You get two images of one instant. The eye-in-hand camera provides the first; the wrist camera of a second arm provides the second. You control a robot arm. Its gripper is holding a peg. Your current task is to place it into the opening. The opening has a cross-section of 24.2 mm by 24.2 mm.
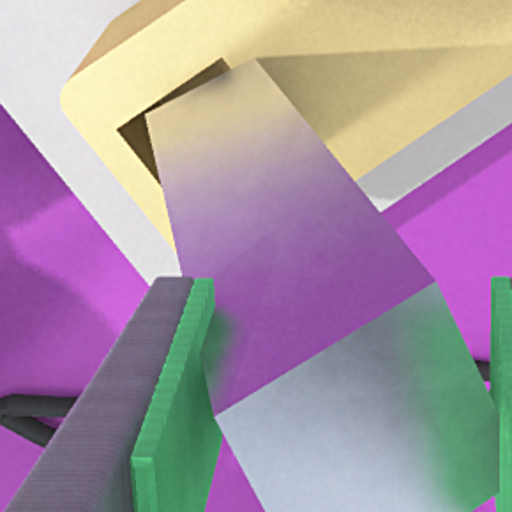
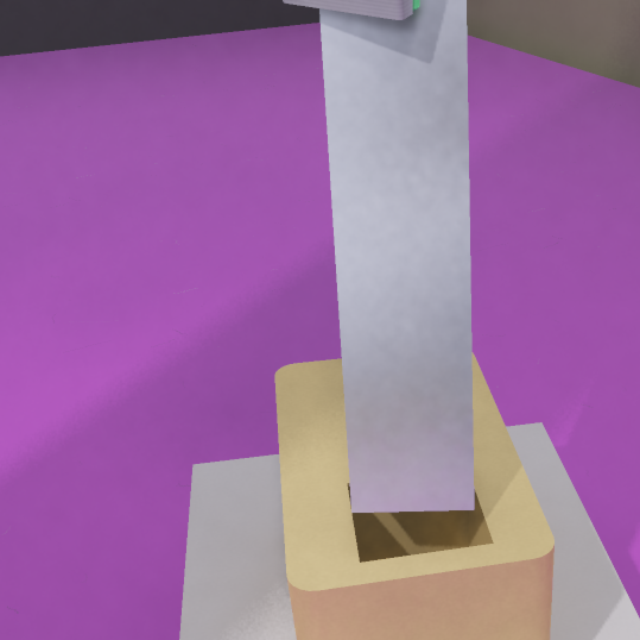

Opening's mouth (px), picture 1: (206, 142)
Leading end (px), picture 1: (226, 136)
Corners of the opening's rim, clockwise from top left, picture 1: (115, 129), (221, 56), (295, 155), (192, 226)
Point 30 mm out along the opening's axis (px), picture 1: (189, 212)
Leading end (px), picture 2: (415, 487)
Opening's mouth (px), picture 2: (417, 512)
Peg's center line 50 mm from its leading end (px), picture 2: (405, 221)
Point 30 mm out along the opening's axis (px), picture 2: (409, 373)
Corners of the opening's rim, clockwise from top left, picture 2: (347, 483), (467, 467), (493, 543), (359, 562)
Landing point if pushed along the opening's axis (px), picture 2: (415, 498)
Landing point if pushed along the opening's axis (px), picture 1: (227, 131)
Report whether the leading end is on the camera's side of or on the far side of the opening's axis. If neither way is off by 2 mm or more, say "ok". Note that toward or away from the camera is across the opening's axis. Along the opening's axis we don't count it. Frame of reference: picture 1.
Camera's side
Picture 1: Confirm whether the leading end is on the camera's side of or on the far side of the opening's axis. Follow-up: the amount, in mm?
Camera's side, 2.9 mm
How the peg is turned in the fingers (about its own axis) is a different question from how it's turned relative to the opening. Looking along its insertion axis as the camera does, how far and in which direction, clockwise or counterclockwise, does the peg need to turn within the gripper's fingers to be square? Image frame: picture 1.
It needs to turn 24° clockwise in the fingers.
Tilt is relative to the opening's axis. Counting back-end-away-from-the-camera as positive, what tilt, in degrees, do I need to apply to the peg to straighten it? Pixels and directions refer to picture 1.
8 degrees
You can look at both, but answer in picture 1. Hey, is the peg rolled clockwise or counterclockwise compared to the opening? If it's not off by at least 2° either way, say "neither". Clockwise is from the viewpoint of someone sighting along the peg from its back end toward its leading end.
Clockwise
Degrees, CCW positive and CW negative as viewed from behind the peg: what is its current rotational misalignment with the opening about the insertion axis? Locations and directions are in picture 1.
-10°
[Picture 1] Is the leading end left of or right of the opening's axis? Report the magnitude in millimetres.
Right, 3.3 mm
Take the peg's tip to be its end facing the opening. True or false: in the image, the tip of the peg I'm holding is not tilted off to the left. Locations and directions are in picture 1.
False
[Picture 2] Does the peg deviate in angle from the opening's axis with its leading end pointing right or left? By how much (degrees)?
Left, 1°
